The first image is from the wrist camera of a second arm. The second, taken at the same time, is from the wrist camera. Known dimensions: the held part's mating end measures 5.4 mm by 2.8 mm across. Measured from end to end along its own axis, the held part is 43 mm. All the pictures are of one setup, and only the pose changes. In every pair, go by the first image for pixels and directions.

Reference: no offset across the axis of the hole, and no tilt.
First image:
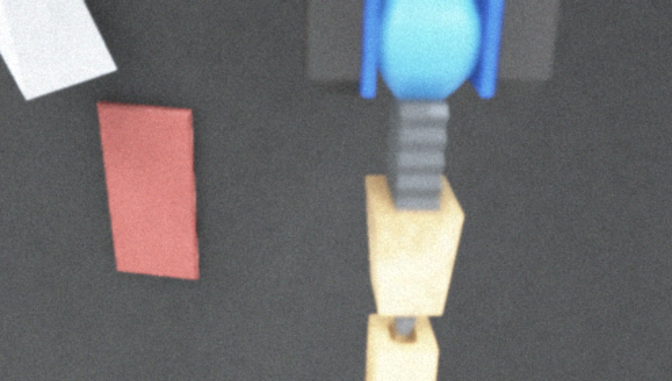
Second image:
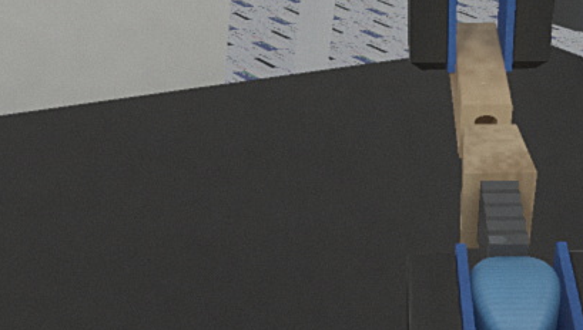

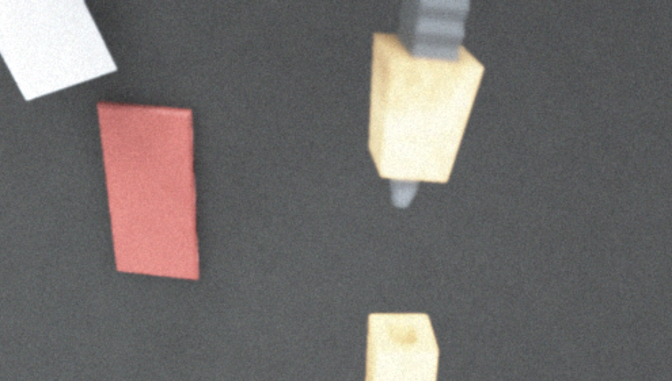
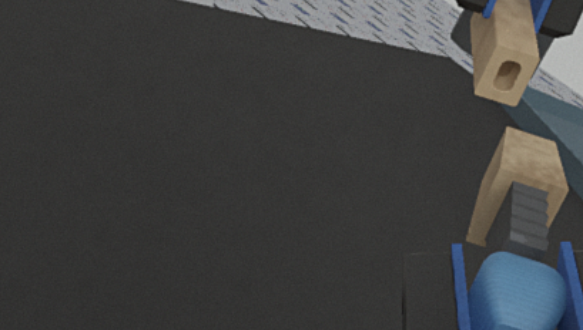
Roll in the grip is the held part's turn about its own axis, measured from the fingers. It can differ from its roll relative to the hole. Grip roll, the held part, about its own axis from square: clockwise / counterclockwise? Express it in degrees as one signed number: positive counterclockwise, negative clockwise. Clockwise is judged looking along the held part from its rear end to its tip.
-17.3
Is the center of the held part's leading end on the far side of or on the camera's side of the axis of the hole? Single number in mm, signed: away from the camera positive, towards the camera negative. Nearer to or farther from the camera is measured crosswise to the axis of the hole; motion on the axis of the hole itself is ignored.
+0.7
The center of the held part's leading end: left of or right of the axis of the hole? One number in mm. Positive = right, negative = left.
-1.4
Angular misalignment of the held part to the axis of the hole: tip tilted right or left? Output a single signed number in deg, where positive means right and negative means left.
-5.8
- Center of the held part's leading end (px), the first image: (399, 202)
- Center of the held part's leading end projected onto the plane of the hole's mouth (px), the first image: (391, 329)
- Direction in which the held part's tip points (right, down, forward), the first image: [-0.10, 0.88, 0.46]

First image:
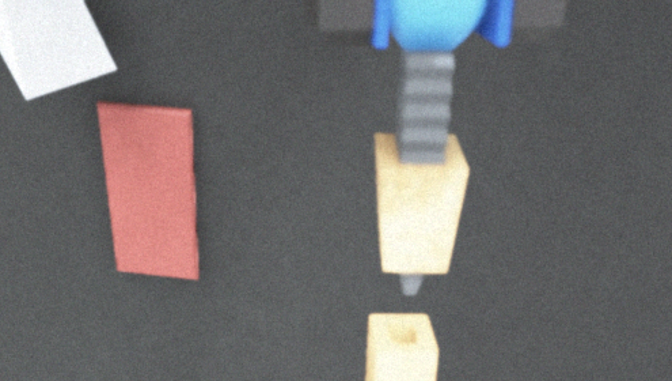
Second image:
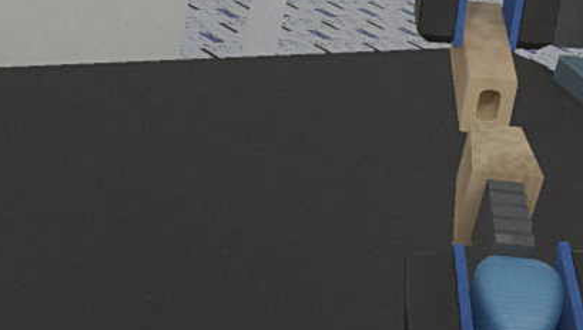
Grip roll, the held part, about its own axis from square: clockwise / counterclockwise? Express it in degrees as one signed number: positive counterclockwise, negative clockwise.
-9.0
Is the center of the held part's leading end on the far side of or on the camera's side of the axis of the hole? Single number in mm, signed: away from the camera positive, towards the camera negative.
+1.6
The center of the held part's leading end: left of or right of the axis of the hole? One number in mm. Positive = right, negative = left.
+0.5
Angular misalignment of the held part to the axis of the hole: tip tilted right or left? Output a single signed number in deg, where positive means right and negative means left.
0.0
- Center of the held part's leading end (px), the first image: (409, 290)
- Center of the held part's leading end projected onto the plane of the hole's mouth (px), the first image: (406, 327)
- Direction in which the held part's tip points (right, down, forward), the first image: [0.00, 0.89, 0.46]

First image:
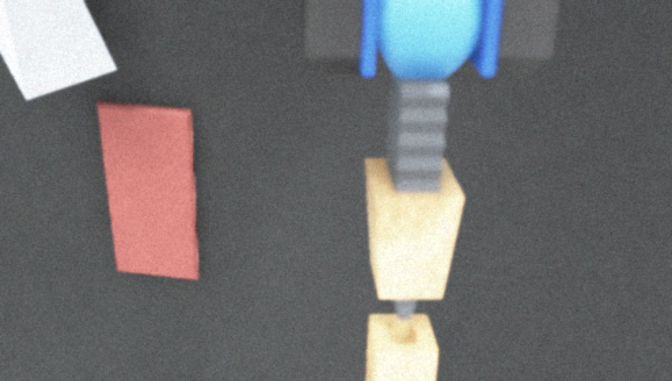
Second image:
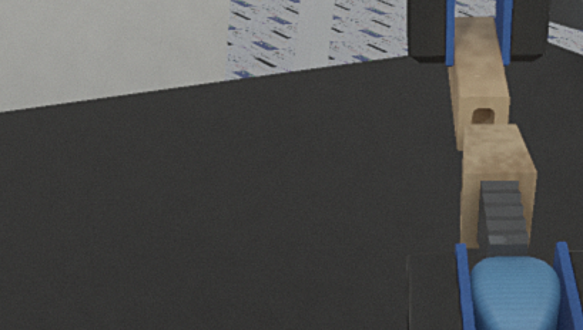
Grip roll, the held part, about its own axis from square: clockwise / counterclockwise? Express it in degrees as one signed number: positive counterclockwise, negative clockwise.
0.0
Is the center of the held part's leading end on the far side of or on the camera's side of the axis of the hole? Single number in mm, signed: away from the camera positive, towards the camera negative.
-0.2
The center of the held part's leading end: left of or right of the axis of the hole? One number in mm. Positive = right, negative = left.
-0.1
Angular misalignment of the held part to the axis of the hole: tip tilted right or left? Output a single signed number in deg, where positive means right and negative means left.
0.0
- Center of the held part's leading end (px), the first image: (402, 314)
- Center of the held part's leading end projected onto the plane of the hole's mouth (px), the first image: (401, 333)
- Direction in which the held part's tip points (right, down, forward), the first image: [0.00, 0.89, 0.46]

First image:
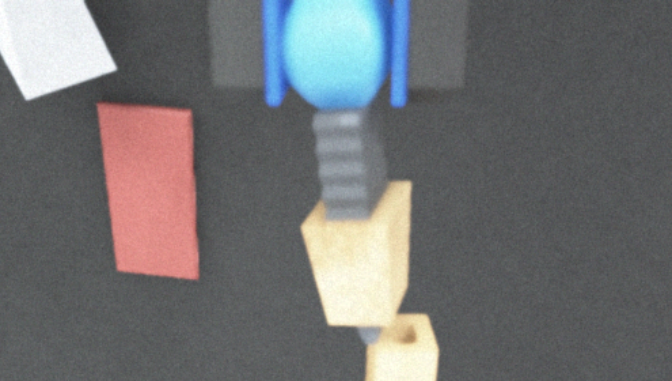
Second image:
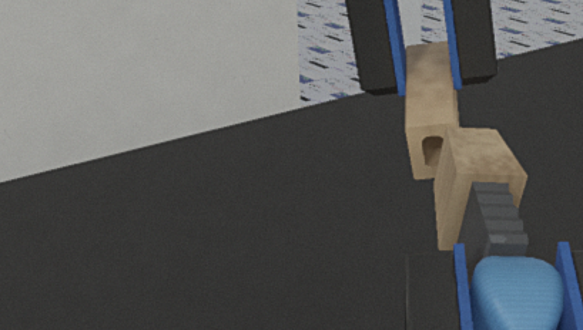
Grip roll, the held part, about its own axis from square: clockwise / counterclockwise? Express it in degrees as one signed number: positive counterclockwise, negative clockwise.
-9.0
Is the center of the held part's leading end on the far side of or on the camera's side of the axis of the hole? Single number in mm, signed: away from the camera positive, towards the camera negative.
-2.8
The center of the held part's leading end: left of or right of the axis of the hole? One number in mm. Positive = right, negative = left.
-3.7
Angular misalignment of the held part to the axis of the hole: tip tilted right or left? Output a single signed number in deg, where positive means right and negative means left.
+8.1
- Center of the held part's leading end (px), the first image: (372, 339)
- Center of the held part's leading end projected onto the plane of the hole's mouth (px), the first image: (372, 341)
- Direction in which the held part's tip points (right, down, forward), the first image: [0.14, 0.88, 0.45]
